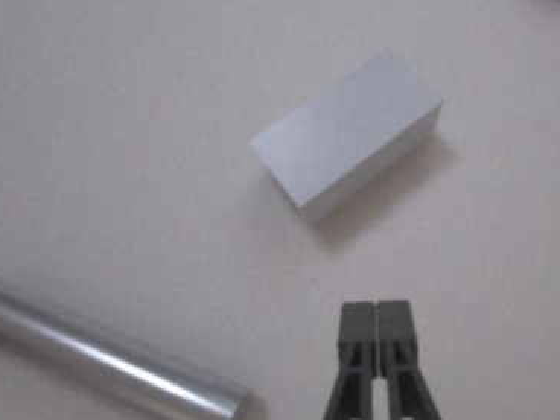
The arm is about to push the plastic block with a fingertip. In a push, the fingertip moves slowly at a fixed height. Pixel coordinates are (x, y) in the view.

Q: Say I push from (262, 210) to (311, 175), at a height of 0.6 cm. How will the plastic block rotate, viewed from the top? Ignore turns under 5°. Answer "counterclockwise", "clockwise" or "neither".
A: neither
